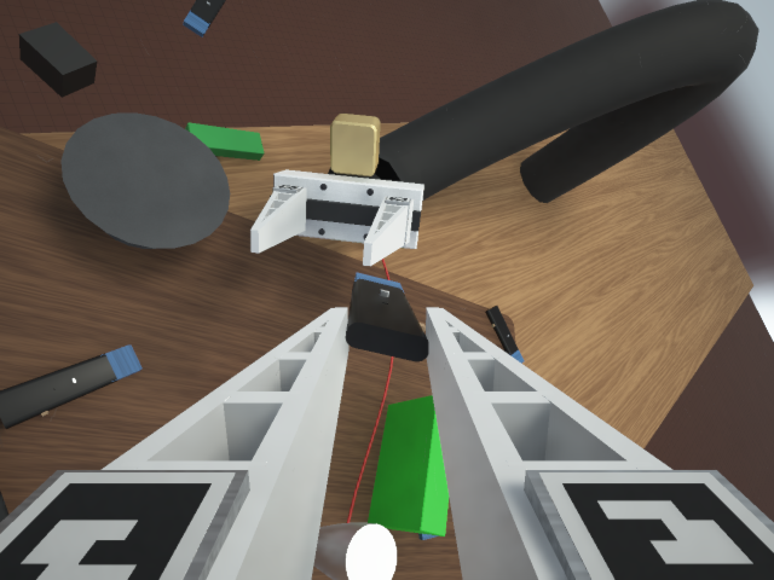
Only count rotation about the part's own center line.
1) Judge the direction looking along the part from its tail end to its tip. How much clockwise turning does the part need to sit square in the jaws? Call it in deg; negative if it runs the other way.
-15
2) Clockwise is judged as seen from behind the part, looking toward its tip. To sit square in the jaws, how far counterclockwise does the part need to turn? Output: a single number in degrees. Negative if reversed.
15
